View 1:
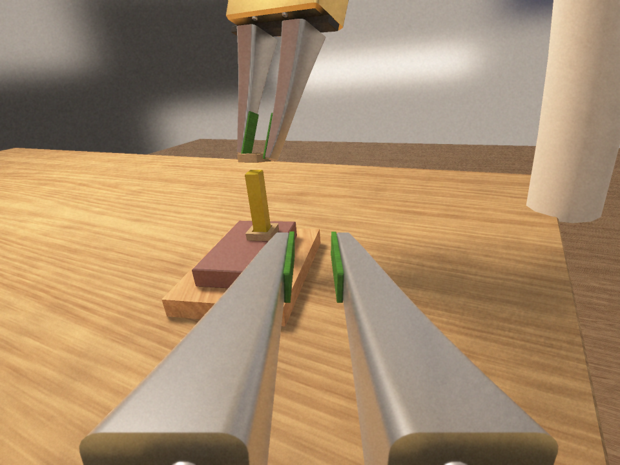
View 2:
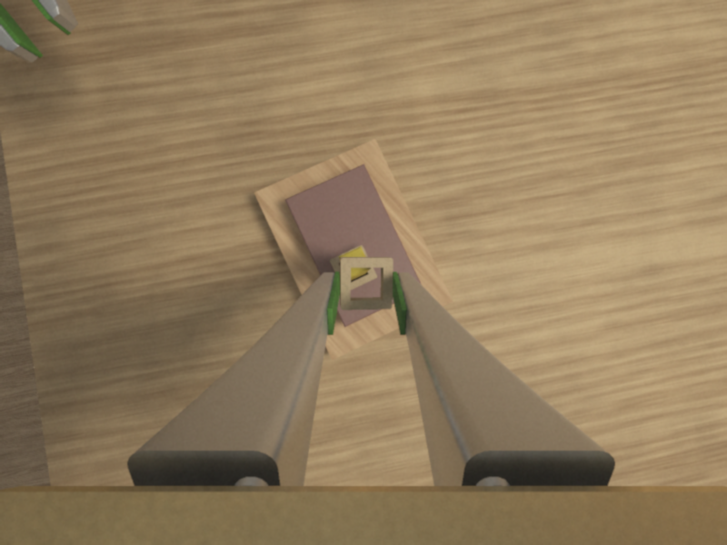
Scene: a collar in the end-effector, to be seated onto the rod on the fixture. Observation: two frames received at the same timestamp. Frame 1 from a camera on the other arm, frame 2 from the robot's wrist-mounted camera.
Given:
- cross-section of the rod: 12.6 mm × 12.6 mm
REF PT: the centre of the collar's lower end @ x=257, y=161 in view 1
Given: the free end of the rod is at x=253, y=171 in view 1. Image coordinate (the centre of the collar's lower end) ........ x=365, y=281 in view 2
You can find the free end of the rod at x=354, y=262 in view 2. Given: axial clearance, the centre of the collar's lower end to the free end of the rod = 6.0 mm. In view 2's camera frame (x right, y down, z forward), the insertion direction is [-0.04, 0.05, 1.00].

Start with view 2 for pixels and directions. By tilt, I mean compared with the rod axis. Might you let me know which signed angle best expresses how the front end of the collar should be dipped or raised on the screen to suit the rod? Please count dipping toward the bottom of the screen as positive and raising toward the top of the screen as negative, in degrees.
+10°
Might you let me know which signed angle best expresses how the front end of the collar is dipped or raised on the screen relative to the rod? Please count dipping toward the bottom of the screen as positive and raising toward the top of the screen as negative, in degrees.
-10°
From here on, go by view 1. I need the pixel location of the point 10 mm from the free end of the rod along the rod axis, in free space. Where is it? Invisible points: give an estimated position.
x=252, y=160
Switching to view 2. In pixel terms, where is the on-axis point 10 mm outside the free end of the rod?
x=355, y=260
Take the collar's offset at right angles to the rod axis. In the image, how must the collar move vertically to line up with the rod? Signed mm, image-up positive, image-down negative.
+10 mm
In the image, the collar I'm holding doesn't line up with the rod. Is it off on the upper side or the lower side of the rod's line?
lower
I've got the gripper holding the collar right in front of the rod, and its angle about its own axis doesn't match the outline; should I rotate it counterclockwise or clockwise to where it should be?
Rotate it 25° counterclockwise.
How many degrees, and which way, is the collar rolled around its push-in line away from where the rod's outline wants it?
25° clockwise.
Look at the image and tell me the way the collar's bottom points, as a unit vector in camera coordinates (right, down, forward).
[-0.12, -0.12, 0.99]
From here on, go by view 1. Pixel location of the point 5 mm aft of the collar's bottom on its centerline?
x=256, y=155
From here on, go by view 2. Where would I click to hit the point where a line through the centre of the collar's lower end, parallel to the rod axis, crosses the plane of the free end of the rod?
x=364, y=282
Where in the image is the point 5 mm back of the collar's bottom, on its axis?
x=366, y=283
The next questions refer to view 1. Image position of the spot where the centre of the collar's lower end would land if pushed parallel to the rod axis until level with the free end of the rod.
x=258, y=168
